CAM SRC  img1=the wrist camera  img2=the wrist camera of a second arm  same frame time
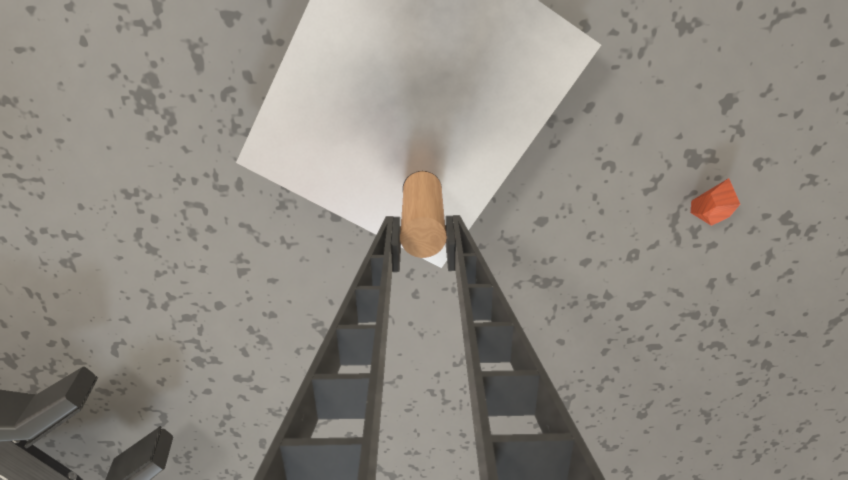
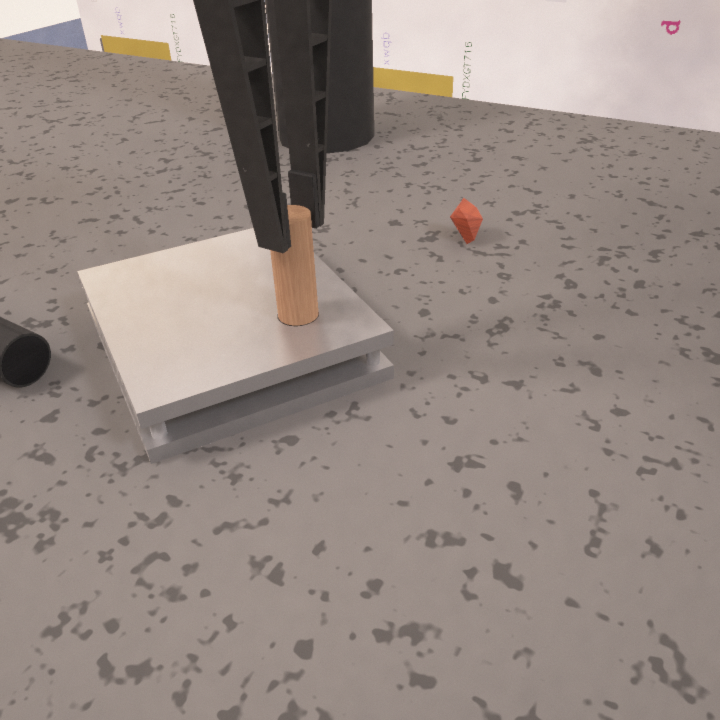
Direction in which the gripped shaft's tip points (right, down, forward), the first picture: [-0.01, -0.47, 0.88]
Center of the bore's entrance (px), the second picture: [298, 314]
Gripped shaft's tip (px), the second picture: [298, 314]
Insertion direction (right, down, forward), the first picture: [-0.01, -0.47, 0.88]
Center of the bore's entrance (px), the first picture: [422, 189]
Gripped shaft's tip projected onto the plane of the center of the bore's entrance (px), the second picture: [298, 314]
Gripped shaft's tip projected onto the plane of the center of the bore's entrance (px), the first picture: [422, 189]
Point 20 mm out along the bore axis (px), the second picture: [293, 266]
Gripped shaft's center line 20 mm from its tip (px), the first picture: [422, 211]
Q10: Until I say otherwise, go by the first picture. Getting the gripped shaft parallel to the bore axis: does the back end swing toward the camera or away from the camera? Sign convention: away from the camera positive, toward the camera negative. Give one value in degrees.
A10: 0
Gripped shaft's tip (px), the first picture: [422, 189]
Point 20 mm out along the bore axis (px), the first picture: [422, 211]
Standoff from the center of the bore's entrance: 0.2 mm
